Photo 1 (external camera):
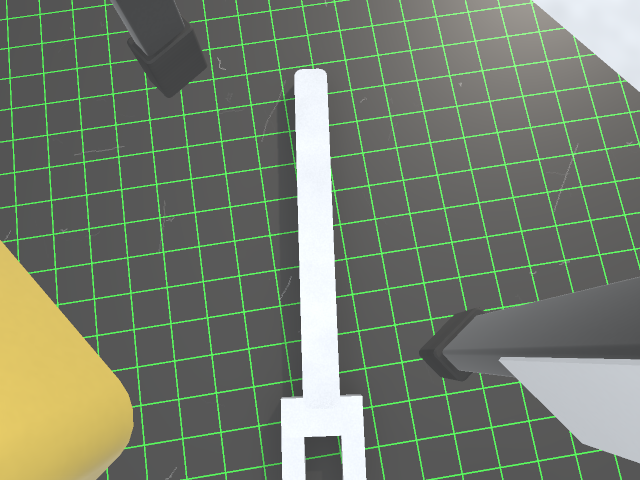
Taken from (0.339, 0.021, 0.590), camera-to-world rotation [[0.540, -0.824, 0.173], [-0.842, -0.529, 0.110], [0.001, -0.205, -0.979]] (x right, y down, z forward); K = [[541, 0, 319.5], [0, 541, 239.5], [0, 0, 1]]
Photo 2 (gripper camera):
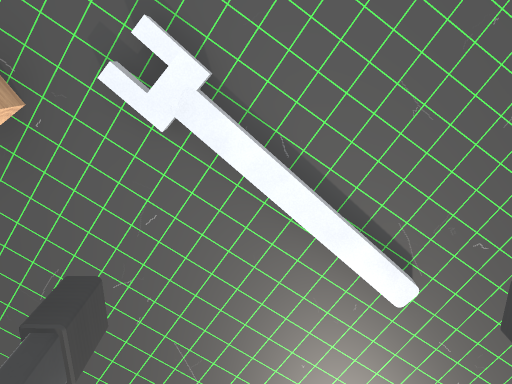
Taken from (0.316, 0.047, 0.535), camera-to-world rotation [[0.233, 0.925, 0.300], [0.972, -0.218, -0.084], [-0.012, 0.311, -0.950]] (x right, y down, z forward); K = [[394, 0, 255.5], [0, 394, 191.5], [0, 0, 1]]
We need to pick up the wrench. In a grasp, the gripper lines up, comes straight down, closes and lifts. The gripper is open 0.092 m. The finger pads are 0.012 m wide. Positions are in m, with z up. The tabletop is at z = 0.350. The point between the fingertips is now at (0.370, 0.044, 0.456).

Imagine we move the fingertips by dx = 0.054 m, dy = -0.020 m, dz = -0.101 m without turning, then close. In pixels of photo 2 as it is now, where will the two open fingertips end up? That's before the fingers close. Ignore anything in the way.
(177, 285) and (354, 286)

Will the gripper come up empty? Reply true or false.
true
